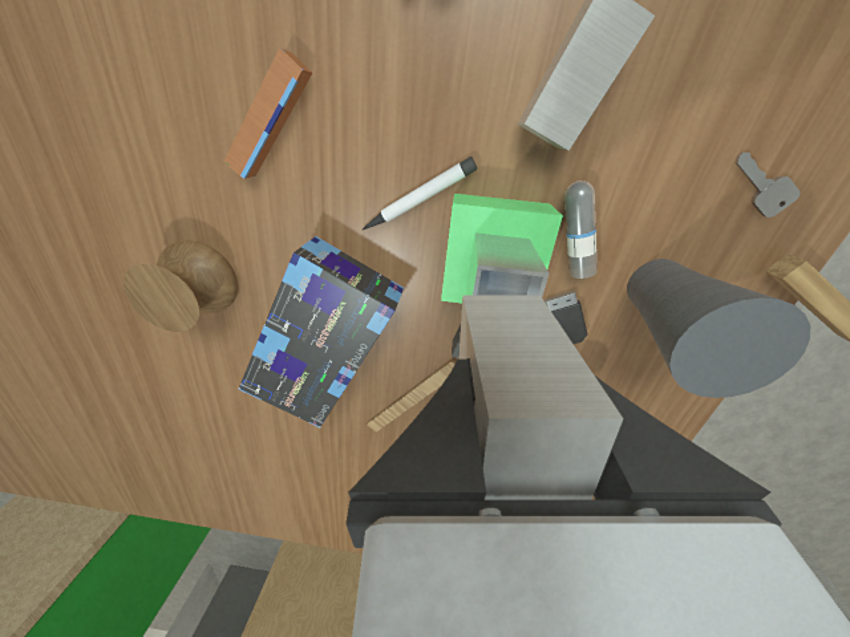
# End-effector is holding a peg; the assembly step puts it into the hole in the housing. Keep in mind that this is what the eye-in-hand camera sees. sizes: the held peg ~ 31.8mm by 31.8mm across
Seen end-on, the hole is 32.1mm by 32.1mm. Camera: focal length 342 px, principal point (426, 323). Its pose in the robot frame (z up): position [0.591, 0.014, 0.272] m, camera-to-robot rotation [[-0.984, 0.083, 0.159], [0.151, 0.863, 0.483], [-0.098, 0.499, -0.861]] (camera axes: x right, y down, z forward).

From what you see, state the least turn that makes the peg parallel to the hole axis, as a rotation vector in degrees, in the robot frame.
[1, 6, 0]

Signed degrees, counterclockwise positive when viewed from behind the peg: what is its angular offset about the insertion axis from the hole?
+5

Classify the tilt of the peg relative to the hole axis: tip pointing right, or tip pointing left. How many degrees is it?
left, 5°

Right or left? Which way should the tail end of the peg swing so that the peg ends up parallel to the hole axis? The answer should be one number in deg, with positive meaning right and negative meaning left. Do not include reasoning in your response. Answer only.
-5

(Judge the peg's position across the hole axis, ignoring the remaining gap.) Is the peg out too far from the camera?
No

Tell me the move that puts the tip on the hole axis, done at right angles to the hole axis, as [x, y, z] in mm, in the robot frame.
[-7.5, 7.5, 0.0]

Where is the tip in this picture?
(497, 328)

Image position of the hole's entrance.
(506, 300)

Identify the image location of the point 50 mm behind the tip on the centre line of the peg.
(526, 411)

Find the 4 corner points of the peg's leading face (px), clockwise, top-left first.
(462, 295), (539, 295), (528, 358), (459, 358)

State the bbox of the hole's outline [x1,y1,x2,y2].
[472, 269, 543, 329]

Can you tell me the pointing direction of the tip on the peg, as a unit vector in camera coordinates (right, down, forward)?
[0.00, -0.50, 0.87]

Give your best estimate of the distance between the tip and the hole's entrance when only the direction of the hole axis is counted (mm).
40.8 mm

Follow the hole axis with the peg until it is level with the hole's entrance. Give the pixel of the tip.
(491, 289)
